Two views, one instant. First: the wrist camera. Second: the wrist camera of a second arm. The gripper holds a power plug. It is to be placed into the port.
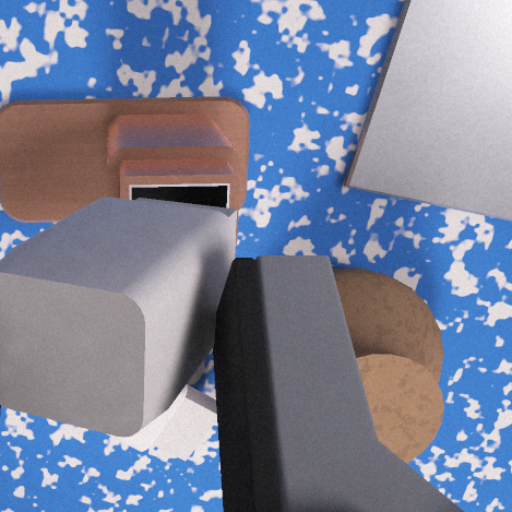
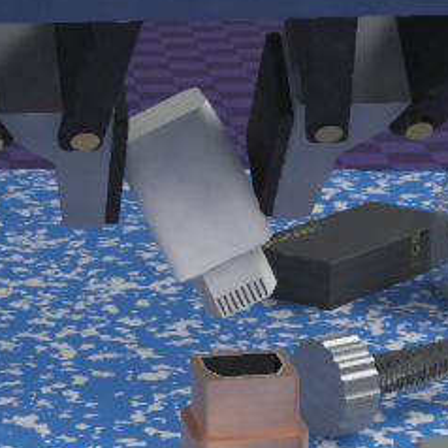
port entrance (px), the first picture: (178, 224)
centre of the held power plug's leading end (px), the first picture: (185, 242)
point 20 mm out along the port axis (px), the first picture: (191, 271)
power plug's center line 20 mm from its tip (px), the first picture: (128, 293)
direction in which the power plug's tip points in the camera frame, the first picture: [0.42, -0.34, 0.84]
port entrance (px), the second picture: (243, 364)
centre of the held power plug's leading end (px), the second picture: (242, 298)
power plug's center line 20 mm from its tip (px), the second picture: (196, 201)
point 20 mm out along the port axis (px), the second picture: (244, 259)
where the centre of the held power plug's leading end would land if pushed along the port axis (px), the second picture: (242, 362)
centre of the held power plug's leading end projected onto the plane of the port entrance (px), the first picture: (178, 216)
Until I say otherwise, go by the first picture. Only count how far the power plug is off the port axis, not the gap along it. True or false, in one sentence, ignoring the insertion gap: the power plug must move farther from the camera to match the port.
True, it must move farther from the camera.
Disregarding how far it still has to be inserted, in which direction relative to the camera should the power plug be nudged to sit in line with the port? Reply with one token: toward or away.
away
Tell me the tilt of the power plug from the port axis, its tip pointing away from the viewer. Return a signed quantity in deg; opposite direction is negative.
8
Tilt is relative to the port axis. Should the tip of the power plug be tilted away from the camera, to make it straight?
No
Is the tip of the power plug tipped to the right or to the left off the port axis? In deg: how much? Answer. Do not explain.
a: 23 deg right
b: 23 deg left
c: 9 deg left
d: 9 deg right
a
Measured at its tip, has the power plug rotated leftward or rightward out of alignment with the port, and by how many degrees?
Rightward, 23°
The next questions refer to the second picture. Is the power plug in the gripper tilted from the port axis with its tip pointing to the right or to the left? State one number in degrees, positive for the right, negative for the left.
24
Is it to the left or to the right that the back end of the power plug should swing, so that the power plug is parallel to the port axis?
right
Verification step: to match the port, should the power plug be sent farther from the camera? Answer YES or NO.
NO
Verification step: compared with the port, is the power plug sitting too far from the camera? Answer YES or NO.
YES
